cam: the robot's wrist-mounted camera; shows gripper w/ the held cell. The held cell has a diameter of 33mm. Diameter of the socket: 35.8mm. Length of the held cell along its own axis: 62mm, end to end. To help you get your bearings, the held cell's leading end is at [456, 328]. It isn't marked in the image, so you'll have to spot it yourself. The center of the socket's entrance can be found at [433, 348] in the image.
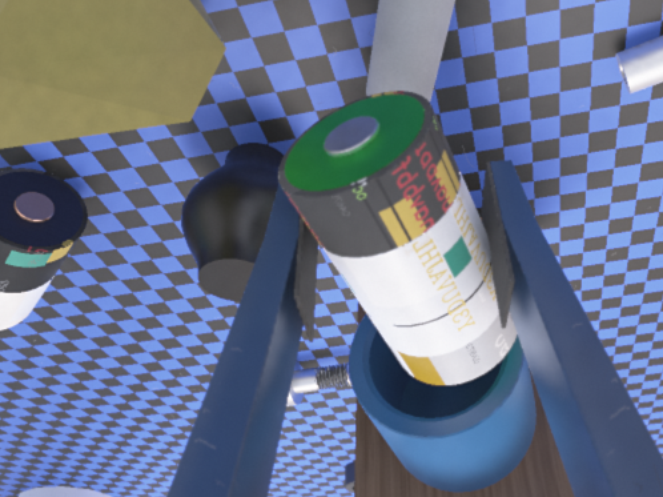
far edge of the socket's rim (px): [414, 294]
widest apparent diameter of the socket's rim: 138 px
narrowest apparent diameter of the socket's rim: 122 px
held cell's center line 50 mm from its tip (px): [376, 181]
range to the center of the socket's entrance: 15.7 cm
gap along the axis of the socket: 4.8 mm
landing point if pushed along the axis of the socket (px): [459, 337]
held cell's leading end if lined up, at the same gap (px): [430, 339]
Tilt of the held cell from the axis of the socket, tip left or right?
right
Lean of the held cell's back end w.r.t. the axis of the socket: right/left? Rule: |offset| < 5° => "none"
left
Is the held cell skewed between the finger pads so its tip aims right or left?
right
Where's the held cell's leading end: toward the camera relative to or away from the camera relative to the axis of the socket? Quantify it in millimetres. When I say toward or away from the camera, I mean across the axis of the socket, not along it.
away, 0.2 mm
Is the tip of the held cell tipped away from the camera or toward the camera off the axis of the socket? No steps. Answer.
toward
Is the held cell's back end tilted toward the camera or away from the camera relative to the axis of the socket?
away
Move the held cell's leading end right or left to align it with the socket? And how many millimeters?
left, 7.2 mm
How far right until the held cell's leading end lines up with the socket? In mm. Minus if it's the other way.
-7.2
